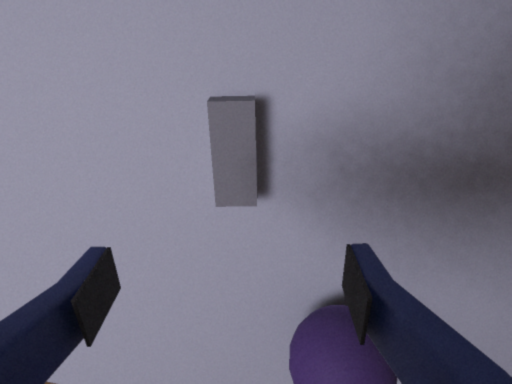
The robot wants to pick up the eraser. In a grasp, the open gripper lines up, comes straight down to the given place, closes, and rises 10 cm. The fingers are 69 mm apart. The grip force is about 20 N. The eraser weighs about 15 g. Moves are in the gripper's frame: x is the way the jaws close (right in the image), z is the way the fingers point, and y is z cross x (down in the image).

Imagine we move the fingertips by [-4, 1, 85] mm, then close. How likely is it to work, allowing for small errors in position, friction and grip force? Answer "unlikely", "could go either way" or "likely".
unlikely
